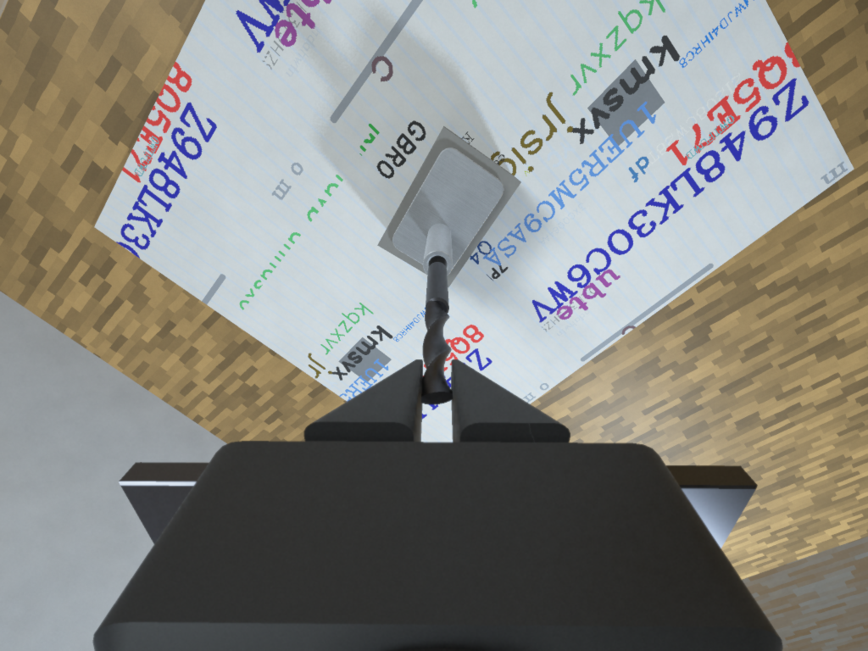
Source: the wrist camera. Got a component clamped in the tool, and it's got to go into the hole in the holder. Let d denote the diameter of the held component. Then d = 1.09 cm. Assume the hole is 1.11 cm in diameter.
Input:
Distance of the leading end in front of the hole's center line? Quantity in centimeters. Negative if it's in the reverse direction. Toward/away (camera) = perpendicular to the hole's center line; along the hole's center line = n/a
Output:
-0.01
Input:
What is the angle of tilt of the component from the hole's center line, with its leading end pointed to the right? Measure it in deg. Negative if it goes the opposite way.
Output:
-1
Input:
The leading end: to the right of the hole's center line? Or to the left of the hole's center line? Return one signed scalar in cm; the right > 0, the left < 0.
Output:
0.00
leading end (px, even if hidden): (437, 270)
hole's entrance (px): (437, 265)
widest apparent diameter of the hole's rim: 19 px
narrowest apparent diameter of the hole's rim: 18 px
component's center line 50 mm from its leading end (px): (437, 307)
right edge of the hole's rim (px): (447, 265)
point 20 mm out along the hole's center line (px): (437, 277)
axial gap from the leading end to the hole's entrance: 0.87 cm
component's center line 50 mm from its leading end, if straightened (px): (435, 307)
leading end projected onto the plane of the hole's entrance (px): (437, 265)
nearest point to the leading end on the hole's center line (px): (437, 270)
